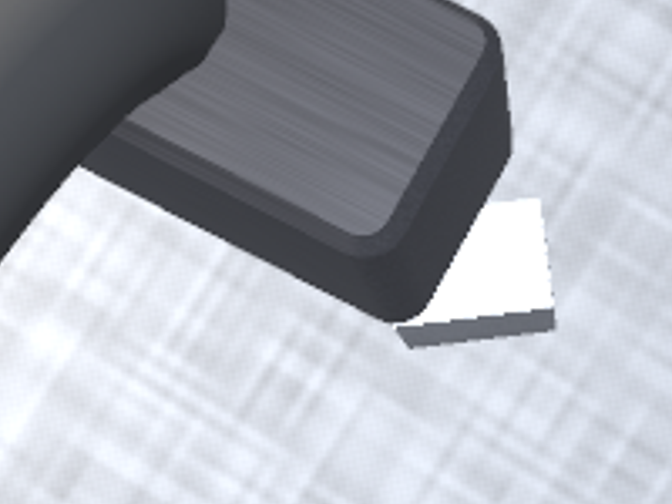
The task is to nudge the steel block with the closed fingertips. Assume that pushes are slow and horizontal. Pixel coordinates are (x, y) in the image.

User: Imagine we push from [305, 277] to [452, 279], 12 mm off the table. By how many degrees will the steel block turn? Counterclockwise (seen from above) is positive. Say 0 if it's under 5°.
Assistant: 0
